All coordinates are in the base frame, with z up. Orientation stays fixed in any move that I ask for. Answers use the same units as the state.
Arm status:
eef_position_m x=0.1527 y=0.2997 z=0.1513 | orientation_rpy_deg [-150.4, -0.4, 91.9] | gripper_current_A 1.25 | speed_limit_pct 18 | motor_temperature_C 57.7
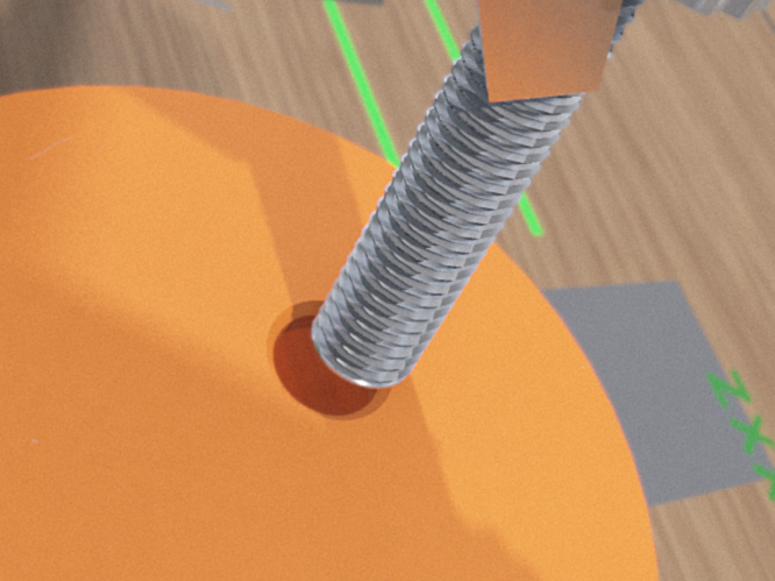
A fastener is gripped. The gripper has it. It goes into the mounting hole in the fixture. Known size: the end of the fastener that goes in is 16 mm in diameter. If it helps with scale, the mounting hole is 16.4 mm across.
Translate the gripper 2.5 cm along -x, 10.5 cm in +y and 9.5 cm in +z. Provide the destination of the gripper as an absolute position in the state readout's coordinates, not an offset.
x=0.1277 y=0.4047 z=0.2463
